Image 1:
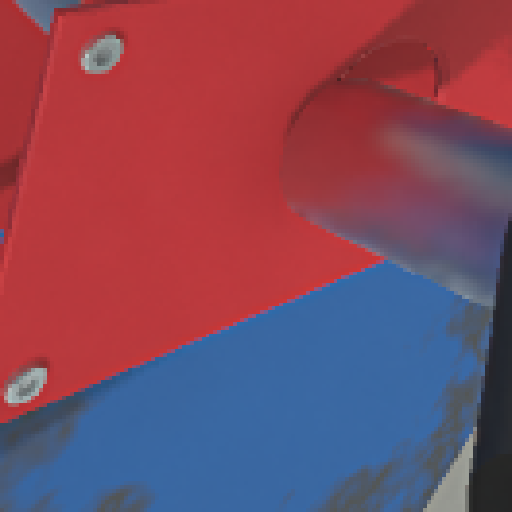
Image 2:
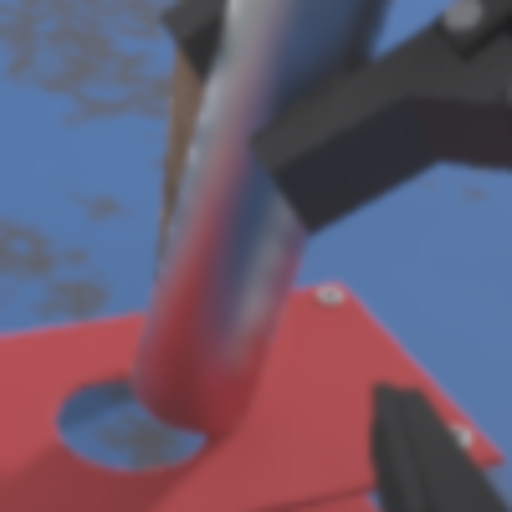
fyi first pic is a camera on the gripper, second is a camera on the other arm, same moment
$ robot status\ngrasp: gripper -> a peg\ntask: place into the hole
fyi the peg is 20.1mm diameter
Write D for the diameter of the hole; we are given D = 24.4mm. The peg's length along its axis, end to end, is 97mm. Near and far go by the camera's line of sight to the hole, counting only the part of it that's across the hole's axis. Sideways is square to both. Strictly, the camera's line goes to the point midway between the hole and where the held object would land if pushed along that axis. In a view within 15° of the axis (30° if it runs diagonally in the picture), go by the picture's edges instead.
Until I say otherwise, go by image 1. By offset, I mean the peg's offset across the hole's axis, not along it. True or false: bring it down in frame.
False
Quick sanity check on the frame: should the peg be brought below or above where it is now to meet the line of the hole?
Above
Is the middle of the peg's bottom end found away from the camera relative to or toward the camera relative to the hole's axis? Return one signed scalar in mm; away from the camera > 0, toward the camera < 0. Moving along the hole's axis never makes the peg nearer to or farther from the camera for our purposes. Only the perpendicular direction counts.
-7
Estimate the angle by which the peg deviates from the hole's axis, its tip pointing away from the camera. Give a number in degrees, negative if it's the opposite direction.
10.4
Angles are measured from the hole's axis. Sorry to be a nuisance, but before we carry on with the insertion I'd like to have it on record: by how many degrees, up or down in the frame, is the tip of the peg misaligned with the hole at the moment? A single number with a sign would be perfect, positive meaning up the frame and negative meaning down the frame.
-10.7°
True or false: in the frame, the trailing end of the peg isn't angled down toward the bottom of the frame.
True
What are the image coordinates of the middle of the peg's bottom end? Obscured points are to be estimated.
[333, 145]
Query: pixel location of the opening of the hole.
[380, 116]
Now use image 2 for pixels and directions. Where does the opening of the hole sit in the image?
[131, 417]
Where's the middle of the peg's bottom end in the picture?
[189, 392]
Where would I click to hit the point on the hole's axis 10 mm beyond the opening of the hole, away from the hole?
[135, 365]
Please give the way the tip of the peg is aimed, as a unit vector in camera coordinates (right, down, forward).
[-0.19, 0.75, 0.63]
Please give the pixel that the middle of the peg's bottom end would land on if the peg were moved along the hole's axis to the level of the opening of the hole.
[188, 404]
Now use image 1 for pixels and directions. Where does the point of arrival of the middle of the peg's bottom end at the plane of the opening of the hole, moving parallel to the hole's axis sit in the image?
[324, 137]
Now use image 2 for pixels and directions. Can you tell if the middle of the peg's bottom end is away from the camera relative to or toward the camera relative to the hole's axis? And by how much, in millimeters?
Away, 5 mm
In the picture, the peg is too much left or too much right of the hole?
Too much right
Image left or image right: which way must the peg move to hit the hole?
Image left
